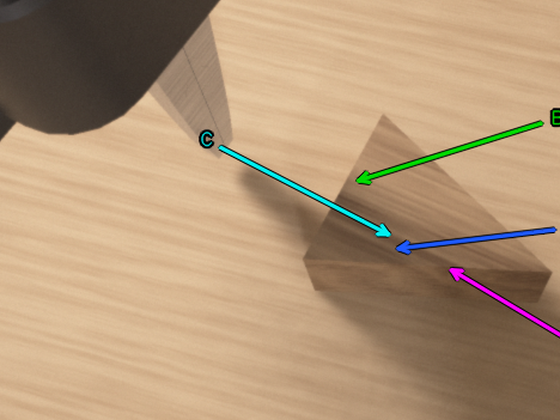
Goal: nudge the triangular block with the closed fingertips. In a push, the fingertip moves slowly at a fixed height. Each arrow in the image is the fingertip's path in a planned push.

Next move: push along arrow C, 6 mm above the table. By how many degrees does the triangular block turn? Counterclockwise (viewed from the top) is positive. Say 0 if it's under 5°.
0
